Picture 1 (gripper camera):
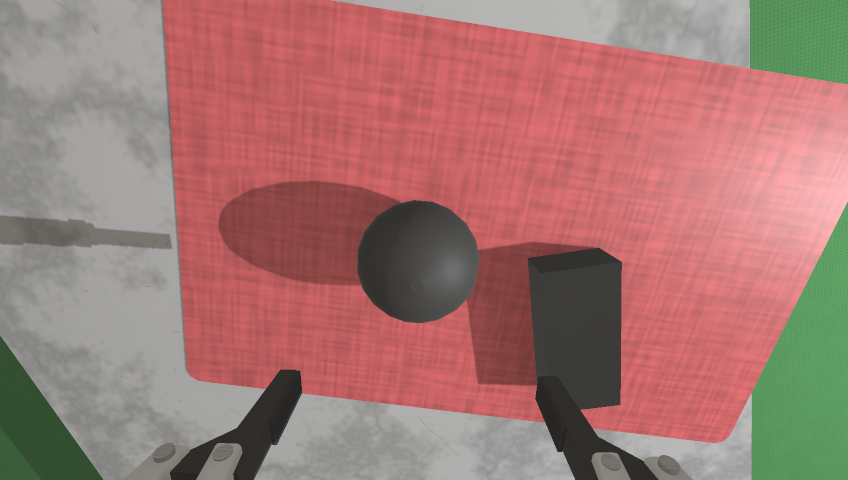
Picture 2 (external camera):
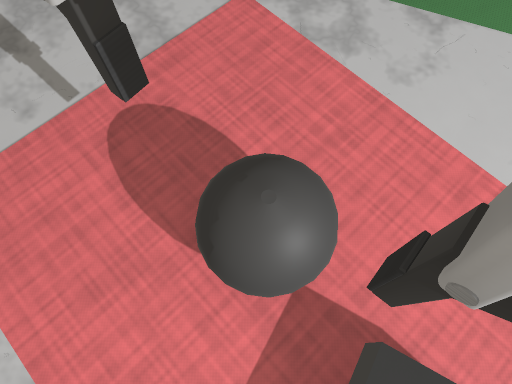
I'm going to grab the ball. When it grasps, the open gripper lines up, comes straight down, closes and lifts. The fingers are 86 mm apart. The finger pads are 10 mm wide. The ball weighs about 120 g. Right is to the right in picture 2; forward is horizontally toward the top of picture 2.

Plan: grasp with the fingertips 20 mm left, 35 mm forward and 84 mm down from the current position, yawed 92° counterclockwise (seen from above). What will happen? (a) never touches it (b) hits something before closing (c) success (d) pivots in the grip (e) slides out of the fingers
e
